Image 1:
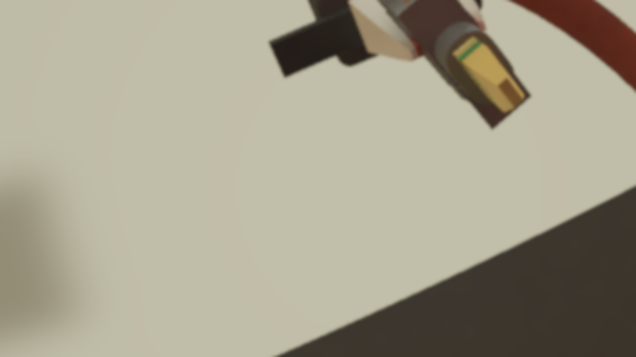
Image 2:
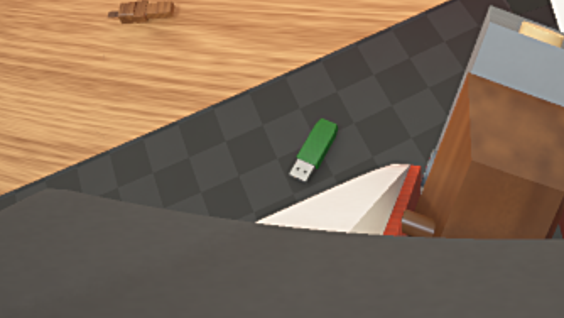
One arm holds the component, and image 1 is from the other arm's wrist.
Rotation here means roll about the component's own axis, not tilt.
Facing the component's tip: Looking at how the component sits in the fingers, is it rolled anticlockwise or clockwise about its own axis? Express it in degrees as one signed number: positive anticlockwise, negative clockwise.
20
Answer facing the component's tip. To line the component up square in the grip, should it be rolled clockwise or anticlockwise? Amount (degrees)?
Clockwise, 20°
